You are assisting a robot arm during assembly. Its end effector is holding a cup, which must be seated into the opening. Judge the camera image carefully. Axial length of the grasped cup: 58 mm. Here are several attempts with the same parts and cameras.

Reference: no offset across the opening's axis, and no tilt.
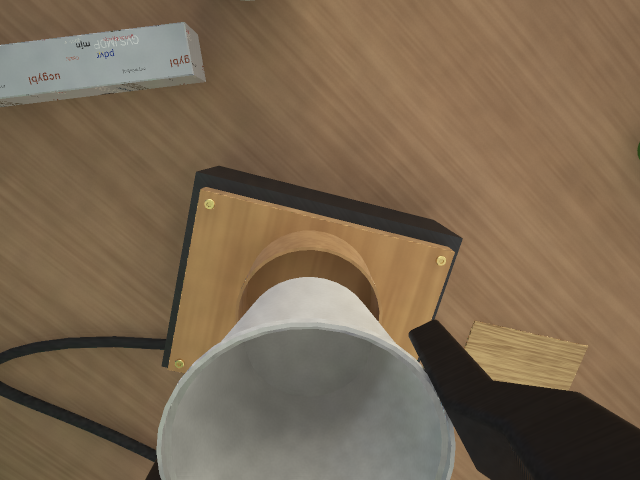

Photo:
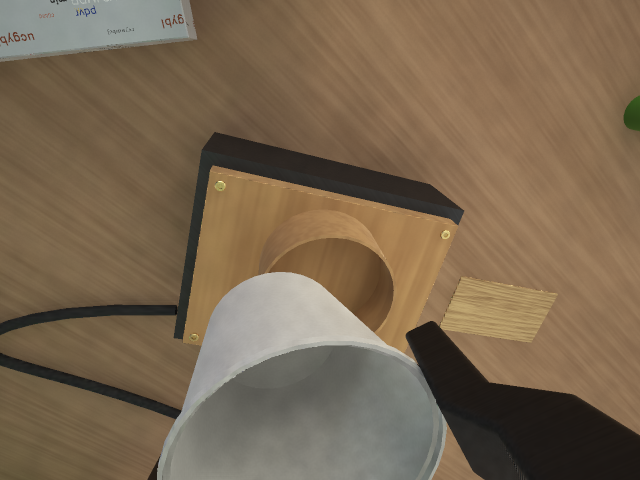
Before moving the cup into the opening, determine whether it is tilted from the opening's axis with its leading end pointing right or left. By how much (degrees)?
left, 8°
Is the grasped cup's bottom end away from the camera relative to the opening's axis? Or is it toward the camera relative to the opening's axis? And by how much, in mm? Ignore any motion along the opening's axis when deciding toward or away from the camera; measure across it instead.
toward, 6.8 mm
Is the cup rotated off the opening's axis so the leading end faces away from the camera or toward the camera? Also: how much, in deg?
away, 3°
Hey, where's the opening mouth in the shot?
(328, 299)

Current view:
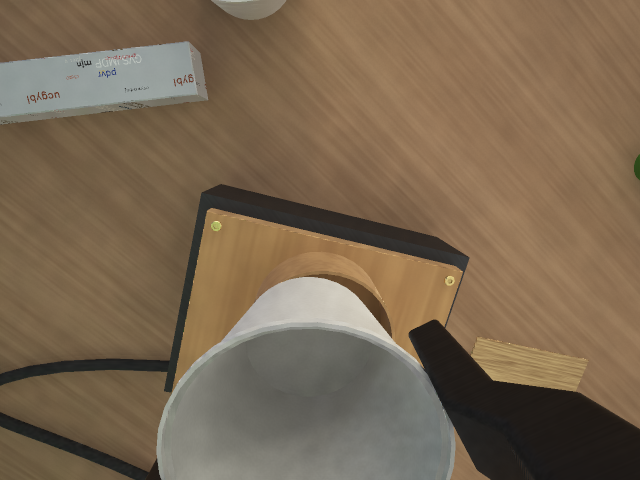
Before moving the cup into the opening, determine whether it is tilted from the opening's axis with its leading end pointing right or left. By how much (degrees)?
right, 2°
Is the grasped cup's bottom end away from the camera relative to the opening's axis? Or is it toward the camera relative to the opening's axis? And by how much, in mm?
toward, 8.5 mm
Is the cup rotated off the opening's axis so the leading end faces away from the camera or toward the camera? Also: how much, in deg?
toward, 1°
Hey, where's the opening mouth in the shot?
(320, 342)

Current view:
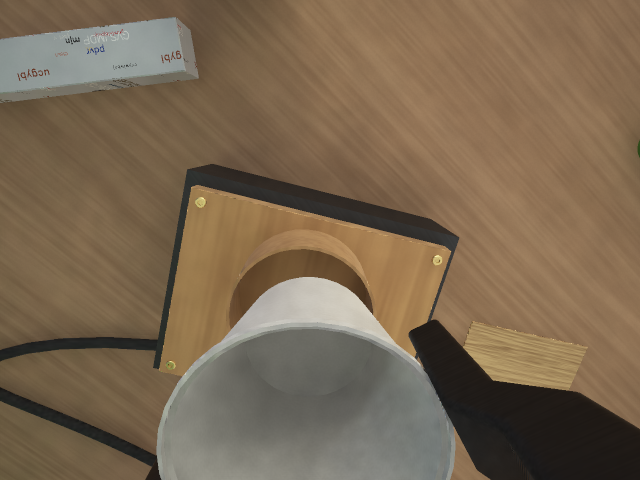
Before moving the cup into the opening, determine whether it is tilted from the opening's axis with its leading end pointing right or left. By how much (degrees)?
0°
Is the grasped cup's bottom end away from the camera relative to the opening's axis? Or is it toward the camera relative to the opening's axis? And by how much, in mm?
away, 1.2 mm
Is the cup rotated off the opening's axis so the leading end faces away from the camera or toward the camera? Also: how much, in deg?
0°
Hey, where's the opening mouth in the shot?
(301, 318)

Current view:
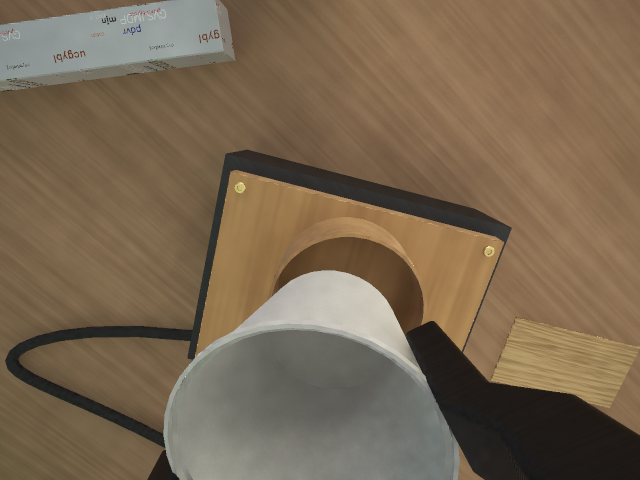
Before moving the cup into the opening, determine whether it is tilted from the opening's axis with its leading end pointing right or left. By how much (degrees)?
right, 6°
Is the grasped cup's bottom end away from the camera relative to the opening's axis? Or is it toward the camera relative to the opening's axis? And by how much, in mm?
away, 4.6 mm
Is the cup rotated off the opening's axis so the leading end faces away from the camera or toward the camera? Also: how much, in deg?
toward, 1°
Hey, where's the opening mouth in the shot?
(346, 310)

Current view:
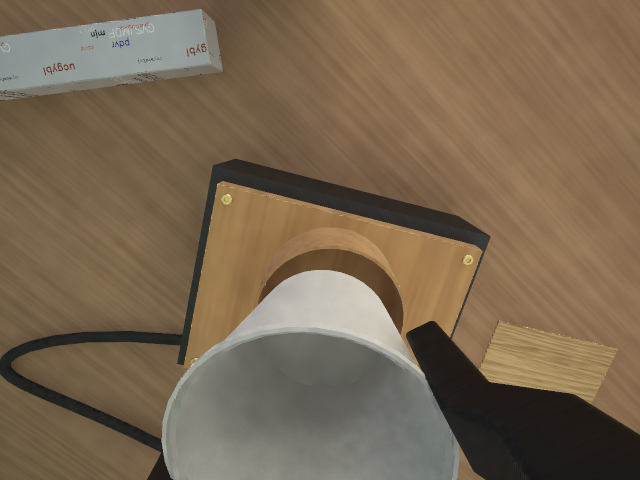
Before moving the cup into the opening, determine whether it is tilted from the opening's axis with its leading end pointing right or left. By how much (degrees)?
right, 4°
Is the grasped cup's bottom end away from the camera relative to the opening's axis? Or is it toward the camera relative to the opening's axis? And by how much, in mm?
toward, 1.0 mm
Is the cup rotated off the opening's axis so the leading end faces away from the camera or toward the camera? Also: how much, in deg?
toward, 2°
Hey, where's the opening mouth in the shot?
(329, 319)
